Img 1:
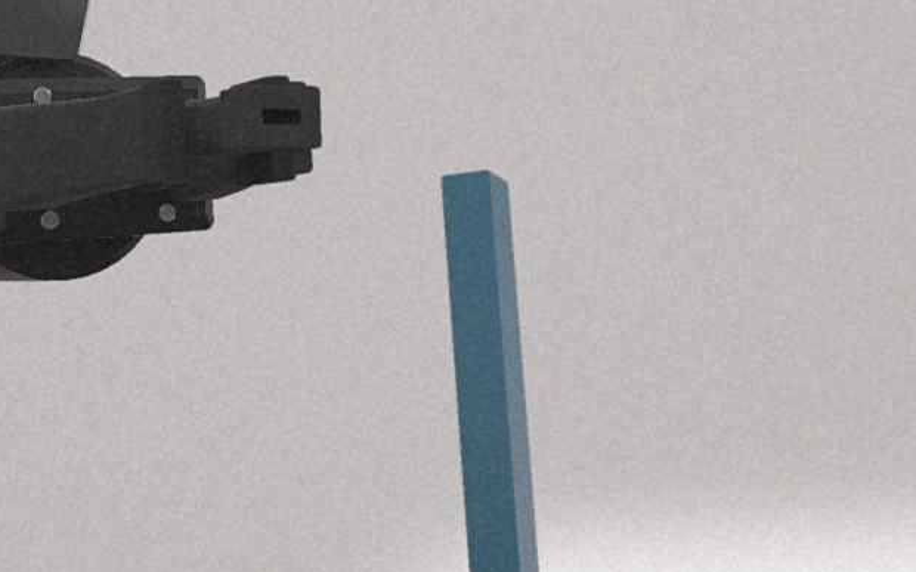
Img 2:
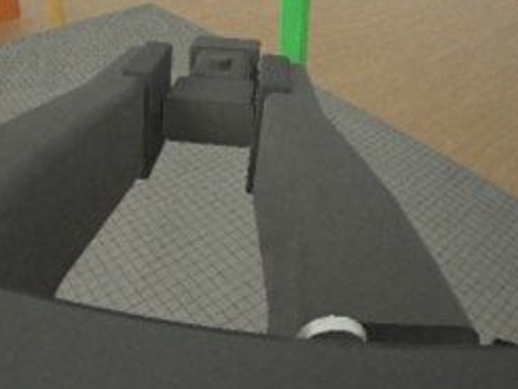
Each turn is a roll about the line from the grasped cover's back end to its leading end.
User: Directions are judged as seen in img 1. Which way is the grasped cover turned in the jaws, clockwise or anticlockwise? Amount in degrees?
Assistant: 2.3° clockwise

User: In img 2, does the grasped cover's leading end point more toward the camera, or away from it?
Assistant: Away
